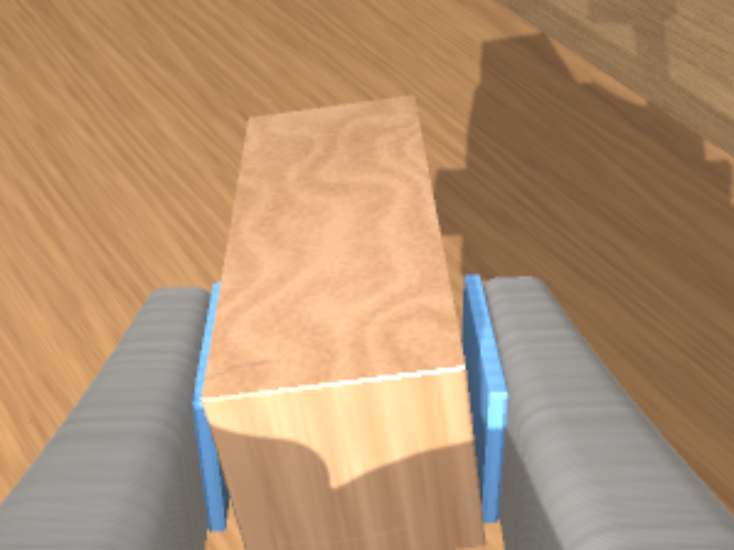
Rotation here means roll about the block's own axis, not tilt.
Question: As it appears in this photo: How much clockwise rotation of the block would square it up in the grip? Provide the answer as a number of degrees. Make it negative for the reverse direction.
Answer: 7
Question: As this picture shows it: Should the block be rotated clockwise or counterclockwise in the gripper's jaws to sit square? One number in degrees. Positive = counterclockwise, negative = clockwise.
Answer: -7
